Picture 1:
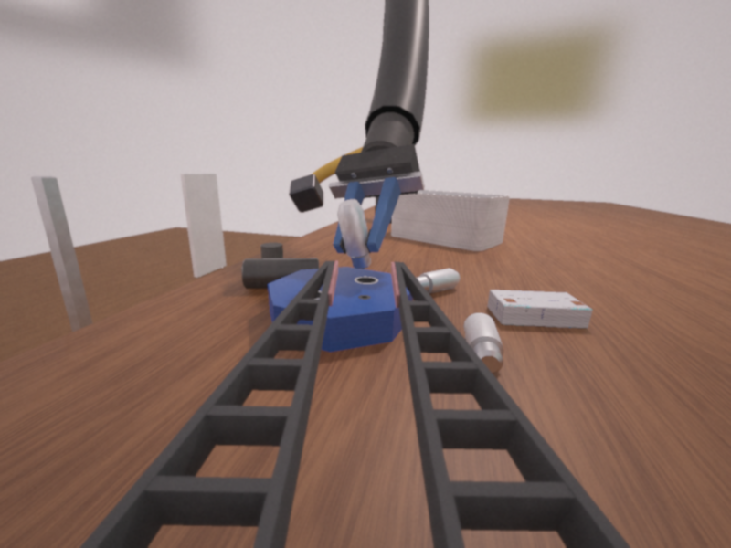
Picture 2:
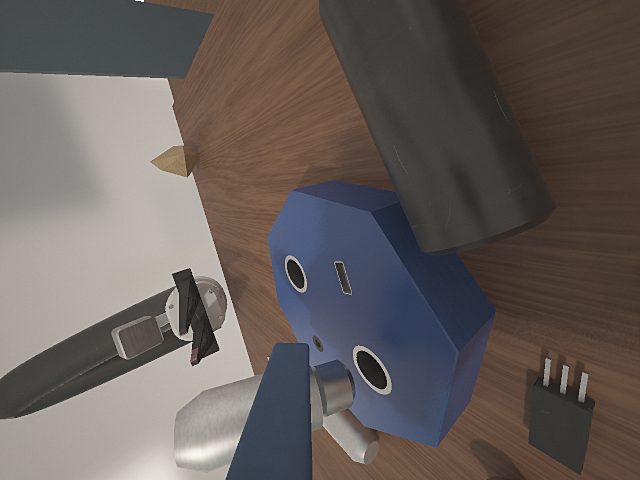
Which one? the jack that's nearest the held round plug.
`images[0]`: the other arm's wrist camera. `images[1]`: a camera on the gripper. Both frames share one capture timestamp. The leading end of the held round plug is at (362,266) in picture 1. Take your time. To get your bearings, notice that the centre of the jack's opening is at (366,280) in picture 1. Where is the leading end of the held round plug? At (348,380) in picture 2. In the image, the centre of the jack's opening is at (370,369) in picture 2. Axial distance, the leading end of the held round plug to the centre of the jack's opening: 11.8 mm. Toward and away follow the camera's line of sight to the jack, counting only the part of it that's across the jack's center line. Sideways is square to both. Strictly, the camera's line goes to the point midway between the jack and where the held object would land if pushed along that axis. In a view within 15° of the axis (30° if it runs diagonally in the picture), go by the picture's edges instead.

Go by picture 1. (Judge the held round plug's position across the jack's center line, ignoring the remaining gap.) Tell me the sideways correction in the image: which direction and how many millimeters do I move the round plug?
Right, 3.3 mm
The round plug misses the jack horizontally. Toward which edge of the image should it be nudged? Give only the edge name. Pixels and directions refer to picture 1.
right
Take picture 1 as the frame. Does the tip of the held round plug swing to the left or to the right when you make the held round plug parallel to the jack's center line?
left
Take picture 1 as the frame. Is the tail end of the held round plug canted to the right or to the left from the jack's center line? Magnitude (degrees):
left, 13 degrees
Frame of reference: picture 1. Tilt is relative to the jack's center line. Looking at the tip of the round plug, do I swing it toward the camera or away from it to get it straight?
Toward
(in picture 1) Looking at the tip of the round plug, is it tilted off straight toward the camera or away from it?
Away
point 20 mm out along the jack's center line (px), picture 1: (367,256)
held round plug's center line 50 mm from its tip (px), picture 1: (349,208)
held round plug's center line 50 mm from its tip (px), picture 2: (195,432)
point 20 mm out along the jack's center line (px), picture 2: (332,402)
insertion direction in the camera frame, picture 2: [0.78, -0.30, 0.54]
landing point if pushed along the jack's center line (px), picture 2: (370,362)
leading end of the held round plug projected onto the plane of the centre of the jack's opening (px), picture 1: (362,279)
